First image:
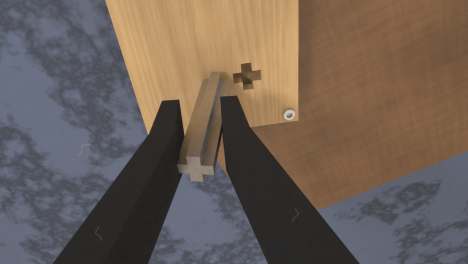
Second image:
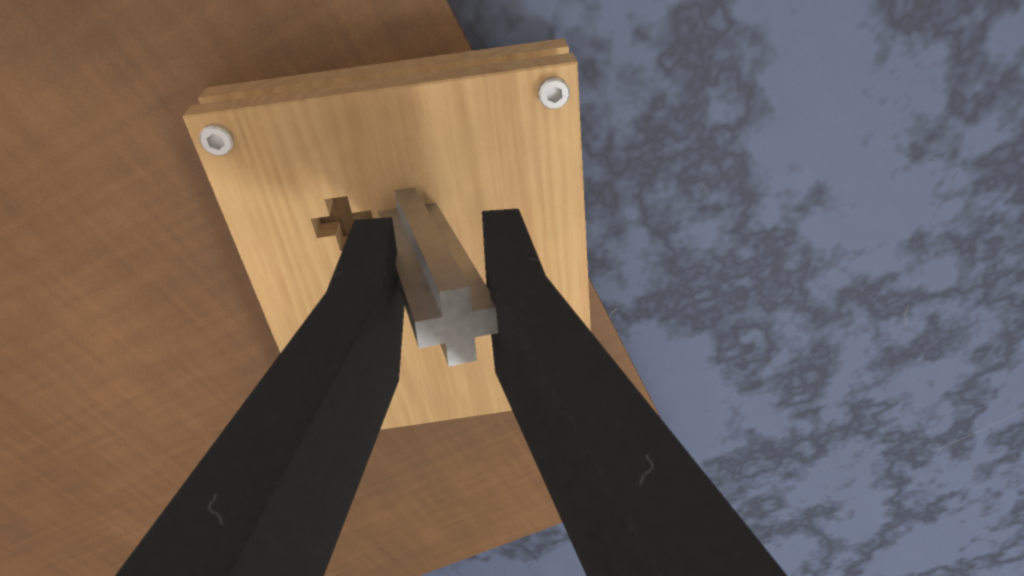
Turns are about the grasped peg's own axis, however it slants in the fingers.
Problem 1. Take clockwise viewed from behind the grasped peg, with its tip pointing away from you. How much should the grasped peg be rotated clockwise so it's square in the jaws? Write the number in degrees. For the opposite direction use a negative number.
1
